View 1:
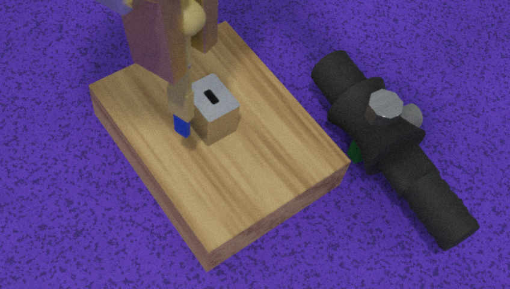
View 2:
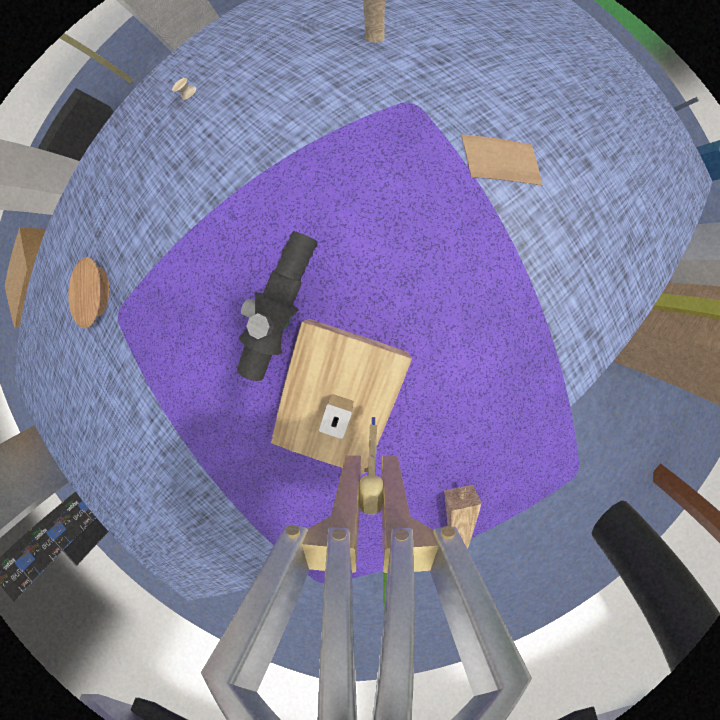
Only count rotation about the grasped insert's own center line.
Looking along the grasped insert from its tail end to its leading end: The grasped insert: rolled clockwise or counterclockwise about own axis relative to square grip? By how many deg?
0 deg
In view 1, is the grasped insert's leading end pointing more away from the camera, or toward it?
Away
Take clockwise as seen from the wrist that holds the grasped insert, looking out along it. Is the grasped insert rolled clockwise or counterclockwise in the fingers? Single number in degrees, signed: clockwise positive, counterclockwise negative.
0
